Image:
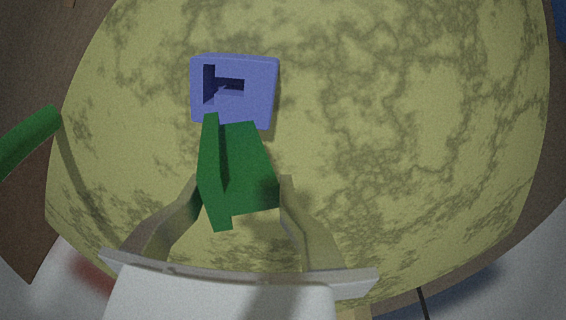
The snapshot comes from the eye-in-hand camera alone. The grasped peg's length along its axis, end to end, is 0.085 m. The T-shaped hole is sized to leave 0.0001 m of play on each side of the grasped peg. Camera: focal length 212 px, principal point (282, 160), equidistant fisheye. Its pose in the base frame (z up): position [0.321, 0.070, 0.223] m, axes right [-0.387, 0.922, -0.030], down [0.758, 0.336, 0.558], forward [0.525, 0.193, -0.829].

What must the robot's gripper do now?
Tilt the grasped peg's back end 18 degrees left, pivoting on its leading end. Roll it 8 degrees clockwise, as seen from its back end. Move the grasped peg 11.6 mm left and 32.9 mm up in the image. Then guide it straight in.

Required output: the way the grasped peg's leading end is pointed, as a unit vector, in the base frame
[0.11, -0.28, -0.95]

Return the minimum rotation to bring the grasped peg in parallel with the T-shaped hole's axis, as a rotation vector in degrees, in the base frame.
[16, 7, 0]

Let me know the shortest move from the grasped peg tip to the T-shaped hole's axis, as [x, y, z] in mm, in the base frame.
[-25.9, -23.5, 0.0]

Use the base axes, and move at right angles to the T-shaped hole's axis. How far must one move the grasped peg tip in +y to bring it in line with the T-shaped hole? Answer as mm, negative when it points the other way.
-23.5

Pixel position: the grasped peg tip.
(230, 132)

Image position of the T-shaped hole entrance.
(222, 86)

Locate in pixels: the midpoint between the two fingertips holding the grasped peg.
(241, 184)

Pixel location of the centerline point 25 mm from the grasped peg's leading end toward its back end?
(233, 146)

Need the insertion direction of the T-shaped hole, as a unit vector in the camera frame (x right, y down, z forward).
[0.03, -0.56, 0.83]

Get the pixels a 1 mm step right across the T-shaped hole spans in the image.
1.0

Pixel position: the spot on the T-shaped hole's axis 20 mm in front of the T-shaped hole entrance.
(216, 92)

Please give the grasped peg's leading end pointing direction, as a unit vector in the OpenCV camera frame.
[-0.27, -0.54, 0.80]

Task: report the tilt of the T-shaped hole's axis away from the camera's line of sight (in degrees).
22

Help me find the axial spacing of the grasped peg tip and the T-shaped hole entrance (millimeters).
28.7

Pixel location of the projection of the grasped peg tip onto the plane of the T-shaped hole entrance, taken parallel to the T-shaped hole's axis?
(238, 118)

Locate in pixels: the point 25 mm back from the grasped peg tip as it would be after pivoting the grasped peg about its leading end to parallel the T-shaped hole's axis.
(222, 147)
